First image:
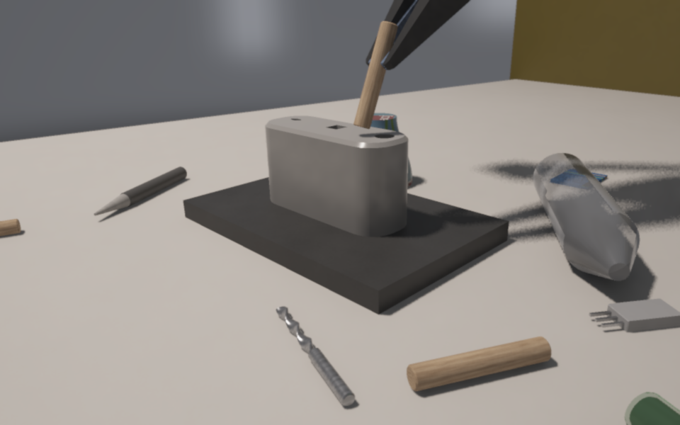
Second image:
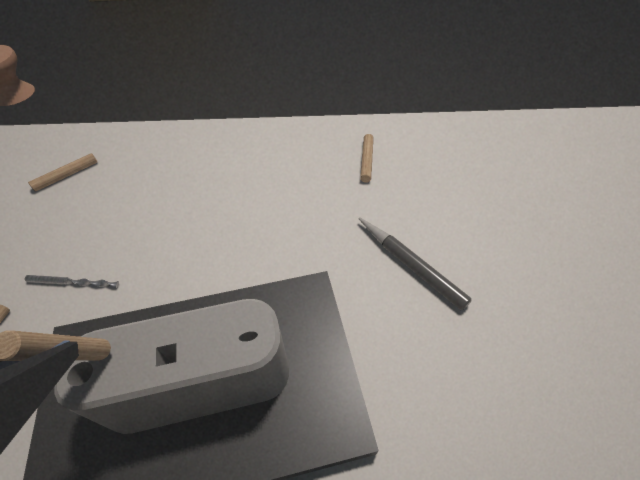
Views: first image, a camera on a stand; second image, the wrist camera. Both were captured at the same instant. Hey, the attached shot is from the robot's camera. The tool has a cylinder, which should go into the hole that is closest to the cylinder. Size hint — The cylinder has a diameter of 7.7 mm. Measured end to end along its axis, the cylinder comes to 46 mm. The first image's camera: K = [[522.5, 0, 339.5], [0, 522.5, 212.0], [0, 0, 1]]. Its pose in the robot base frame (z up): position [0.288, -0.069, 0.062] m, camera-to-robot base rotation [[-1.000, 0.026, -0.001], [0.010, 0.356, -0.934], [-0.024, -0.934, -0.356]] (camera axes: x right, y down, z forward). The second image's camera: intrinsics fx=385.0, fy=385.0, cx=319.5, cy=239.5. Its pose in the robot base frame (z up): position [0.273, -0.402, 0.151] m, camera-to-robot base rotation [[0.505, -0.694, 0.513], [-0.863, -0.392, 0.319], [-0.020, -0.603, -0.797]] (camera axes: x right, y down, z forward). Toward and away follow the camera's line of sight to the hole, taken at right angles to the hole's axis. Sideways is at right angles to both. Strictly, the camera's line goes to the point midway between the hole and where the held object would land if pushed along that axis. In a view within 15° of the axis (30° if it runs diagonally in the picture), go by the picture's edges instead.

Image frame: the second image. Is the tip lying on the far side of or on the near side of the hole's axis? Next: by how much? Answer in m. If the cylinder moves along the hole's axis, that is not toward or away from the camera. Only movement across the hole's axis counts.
near side, 0.002 m
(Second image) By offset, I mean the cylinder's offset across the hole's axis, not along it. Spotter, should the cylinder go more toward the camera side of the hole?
No
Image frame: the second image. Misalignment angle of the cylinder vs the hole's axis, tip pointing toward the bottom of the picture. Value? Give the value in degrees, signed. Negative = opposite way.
-17
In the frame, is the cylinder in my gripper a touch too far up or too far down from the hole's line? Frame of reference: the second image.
up
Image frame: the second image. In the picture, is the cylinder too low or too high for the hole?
It's too high in the picture.
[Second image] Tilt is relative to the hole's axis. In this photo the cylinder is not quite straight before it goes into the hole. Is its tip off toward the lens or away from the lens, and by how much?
Away from the lens, 11°
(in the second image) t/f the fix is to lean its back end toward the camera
false
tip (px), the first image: [361, 127]
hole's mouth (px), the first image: [384, 136]
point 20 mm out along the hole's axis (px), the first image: [384, 90]
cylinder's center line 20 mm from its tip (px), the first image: [373, 83]
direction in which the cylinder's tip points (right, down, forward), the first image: [-0.26, 0.95, 0.16]
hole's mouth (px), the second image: [80, 373]
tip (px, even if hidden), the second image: [101, 349]
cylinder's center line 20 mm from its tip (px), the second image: [67, 348]
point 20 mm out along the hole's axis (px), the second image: [48, 353]
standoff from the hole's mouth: 0.004 m
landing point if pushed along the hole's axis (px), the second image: [105, 353]
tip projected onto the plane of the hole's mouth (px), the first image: [361, 135]
